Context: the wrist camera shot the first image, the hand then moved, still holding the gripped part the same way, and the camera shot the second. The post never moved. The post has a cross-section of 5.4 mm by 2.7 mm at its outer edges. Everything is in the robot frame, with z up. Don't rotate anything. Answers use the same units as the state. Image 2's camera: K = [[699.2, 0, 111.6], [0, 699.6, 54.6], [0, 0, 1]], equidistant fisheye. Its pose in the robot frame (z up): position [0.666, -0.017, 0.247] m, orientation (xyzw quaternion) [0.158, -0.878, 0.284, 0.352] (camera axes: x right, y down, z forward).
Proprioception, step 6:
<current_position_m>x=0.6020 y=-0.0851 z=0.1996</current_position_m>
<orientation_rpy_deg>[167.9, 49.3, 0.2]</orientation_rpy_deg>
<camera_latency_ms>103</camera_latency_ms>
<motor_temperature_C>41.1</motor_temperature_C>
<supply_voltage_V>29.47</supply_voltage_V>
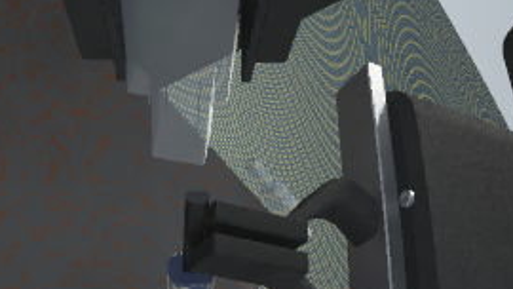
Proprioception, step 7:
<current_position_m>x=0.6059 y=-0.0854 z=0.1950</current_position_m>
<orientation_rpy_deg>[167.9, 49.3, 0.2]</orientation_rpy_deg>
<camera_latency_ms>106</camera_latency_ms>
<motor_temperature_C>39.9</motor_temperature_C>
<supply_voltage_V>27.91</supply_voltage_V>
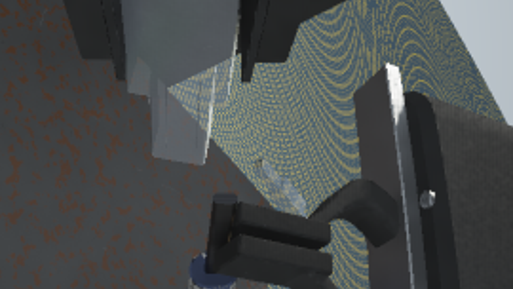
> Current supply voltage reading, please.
27.91 V
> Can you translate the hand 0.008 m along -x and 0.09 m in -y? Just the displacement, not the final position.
x=-0.0080 y=-0.0900 z=0.0000
